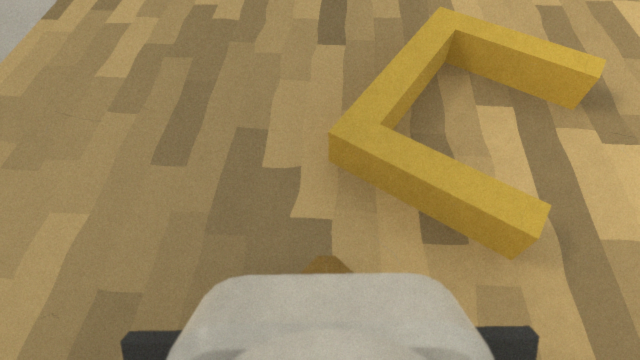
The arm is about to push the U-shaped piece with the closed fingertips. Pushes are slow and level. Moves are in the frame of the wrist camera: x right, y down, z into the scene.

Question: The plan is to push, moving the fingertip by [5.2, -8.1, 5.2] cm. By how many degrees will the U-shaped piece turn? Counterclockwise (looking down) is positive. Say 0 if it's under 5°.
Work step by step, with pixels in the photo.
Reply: The push goes from [326, 267] to [408, 113].
In the photo, it goes mostly up.
The center of mass is at [446, 100].
The push's line passes left of the center of mass.
Pushing up, left of the center of mass, turns it clockwise.
Answer: -8
